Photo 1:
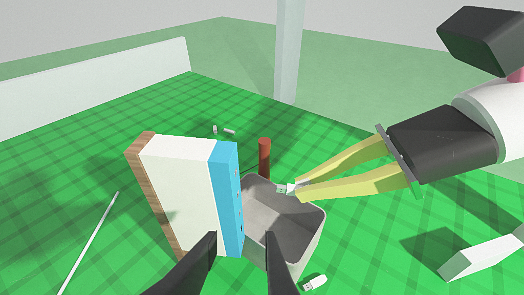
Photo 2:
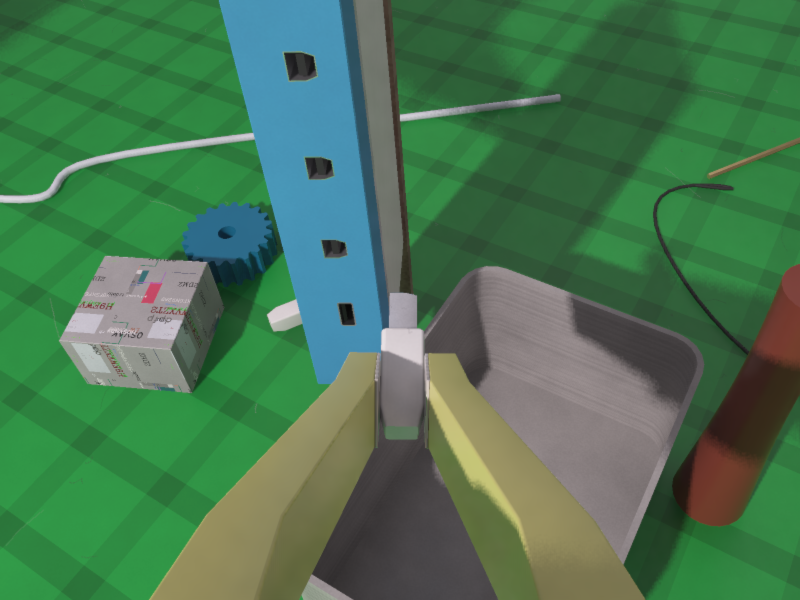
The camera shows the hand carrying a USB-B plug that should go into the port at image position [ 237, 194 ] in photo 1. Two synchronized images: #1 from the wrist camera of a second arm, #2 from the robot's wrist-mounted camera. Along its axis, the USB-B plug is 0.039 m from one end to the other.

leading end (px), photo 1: [276, 187]
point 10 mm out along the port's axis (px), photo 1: [246, 195]
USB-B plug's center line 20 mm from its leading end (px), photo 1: [293, 190]
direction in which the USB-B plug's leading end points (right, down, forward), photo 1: [-0.99, -0.14, 0.01]
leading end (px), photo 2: [403, 300]
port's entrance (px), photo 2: [319, 168]
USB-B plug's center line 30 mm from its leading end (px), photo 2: [402, 399]
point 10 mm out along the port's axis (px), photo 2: [315, 190]
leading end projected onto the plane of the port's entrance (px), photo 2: [410, 200]
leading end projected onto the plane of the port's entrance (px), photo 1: [243, 183]
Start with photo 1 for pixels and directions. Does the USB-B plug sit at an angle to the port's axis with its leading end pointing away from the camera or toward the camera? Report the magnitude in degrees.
toward, 6°
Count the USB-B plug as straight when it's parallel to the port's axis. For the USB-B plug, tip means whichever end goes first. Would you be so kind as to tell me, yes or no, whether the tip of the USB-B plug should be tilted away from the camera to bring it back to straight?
Yes
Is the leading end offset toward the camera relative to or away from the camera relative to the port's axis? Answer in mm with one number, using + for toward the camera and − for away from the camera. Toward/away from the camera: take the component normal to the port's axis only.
-26.8
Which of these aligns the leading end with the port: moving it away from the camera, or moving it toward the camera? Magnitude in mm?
toward, 26.8 mm
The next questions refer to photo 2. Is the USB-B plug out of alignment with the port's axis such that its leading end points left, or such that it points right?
left
